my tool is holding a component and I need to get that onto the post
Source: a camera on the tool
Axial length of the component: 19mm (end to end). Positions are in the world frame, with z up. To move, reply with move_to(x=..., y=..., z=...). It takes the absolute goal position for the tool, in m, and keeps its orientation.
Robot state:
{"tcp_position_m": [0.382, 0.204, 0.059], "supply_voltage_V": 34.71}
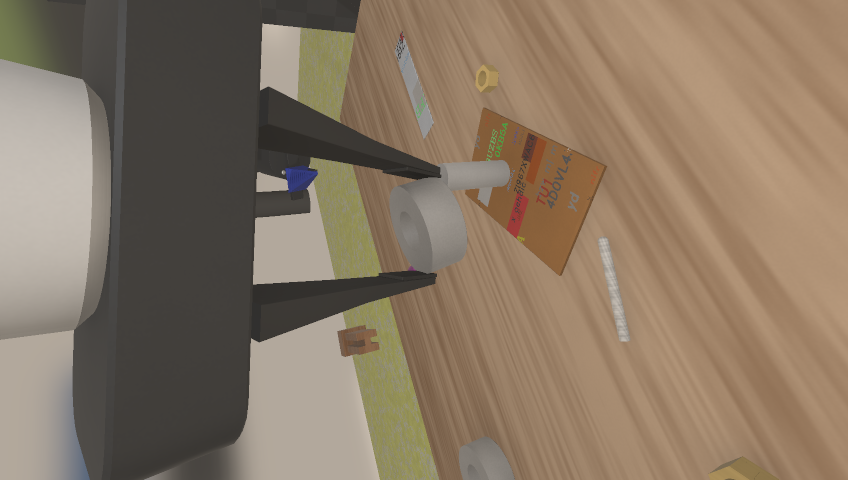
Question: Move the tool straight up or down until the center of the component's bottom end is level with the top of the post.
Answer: move_to(x=0.382, y=0.204, z=0.052)

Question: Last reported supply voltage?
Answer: 34.71 V
